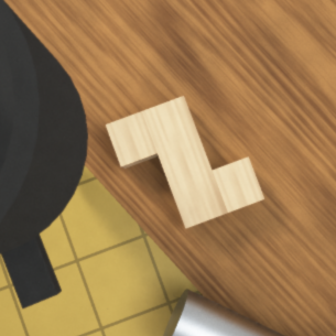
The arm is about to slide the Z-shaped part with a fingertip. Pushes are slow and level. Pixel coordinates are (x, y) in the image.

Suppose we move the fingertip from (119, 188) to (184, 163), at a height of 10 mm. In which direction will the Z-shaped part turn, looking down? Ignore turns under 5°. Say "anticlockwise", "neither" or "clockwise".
neither
